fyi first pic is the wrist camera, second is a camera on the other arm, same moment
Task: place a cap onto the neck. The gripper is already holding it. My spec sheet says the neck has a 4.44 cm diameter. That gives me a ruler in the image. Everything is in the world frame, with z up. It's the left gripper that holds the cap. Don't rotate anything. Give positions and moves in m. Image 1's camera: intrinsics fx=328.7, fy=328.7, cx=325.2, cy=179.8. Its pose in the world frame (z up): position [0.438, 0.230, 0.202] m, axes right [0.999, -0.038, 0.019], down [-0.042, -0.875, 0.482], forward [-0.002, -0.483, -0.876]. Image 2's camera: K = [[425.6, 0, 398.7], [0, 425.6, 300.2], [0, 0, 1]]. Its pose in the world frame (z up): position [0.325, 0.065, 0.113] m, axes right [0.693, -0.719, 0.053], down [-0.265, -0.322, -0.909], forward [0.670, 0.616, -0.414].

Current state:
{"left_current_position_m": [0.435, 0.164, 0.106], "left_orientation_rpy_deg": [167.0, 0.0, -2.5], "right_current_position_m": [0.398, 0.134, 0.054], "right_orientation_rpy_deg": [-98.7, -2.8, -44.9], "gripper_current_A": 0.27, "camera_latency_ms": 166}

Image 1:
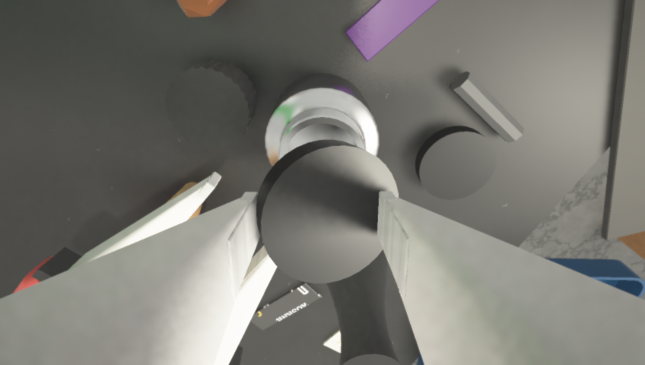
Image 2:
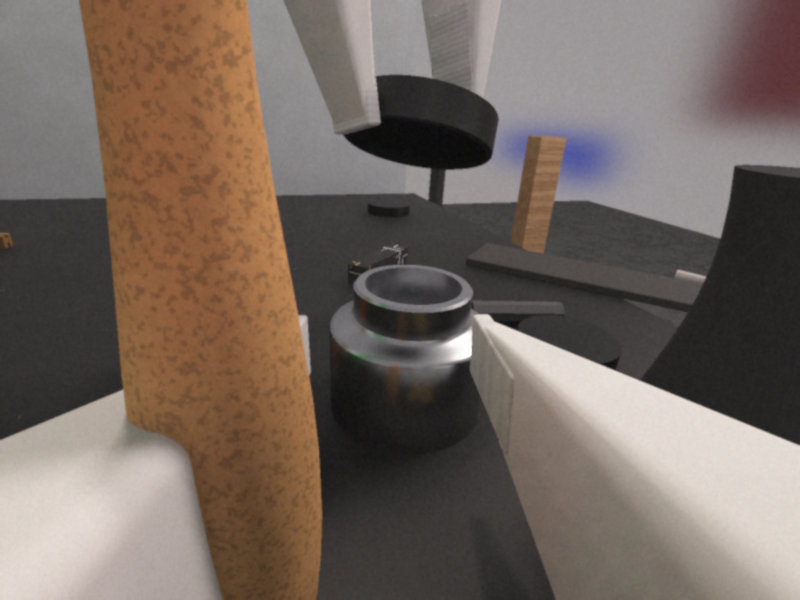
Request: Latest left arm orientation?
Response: [167.0, 0.0, -2.5]
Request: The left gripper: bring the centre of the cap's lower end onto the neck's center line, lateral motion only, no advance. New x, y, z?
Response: [0.435, 0.161, 0.106]
